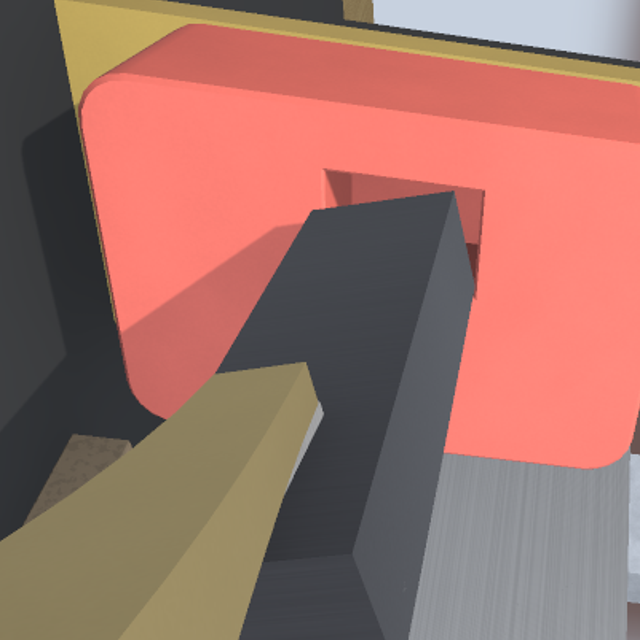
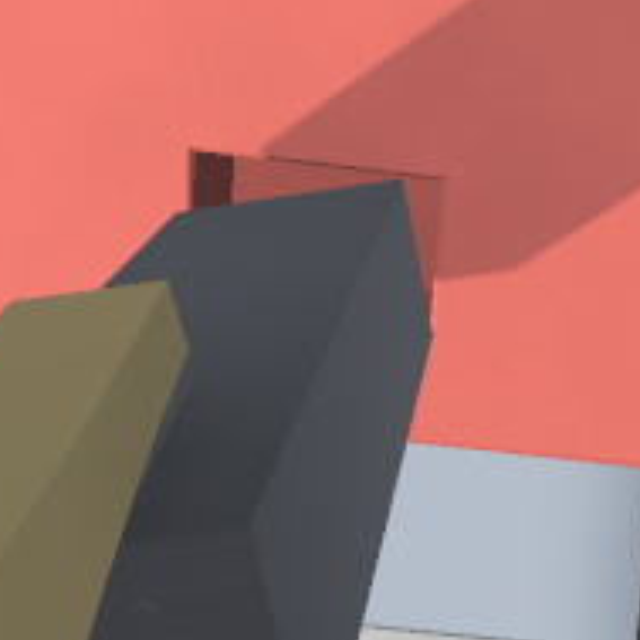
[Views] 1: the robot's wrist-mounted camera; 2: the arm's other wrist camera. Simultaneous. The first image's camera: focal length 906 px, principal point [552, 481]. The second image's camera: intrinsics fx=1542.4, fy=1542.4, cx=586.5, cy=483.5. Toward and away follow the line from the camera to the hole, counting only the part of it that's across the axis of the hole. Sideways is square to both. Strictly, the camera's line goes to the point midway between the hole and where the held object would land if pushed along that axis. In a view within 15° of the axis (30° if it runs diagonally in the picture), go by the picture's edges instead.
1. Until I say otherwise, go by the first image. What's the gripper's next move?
Twist the grasped insert 16 degrees clockwise, as seen from its back end. Then push it straight in.
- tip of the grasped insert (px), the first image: [395, 249]
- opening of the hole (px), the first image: [401, 237]
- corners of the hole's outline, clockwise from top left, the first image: [323, 171], [482, 192], [473, 297], [326, 279]
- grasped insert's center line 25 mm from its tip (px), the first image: [376, 299]
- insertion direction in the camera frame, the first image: [0.02, -0.61, 0.79]
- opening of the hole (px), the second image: [313, 256]
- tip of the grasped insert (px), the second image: [306, 274]
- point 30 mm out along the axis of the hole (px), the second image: [281, 316]
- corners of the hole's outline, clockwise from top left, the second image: [193, 151], [443, 182], [427, 354], [188, 327]
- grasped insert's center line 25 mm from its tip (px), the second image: [277, 326]
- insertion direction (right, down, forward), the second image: [-0.02, -0.40, 0.92]
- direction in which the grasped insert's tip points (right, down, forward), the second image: [-0.02, -0.39, 0.92]
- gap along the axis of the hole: 8 mm
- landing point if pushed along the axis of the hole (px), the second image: [314, 259]
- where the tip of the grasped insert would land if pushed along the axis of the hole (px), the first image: [401, 235]
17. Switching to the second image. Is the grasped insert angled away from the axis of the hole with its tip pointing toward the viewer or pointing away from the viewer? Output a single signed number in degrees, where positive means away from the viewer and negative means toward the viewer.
0
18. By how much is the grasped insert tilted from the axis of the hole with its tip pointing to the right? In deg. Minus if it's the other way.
0
